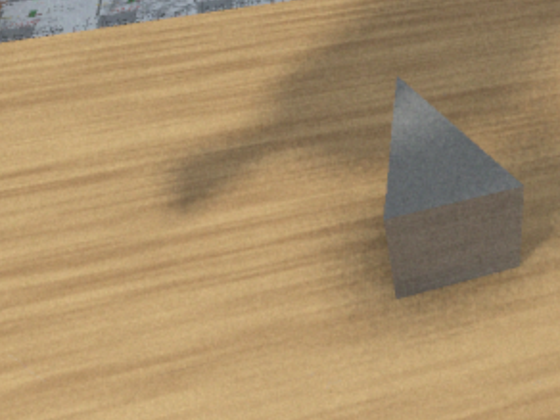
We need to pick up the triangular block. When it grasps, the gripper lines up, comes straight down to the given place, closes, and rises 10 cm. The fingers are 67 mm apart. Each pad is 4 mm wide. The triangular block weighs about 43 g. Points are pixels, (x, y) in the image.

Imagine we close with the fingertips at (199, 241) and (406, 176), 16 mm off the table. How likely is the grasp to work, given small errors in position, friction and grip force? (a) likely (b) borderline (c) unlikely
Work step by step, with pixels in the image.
Way in: a finger hits the triangular block at (419, 130).
Answer: c
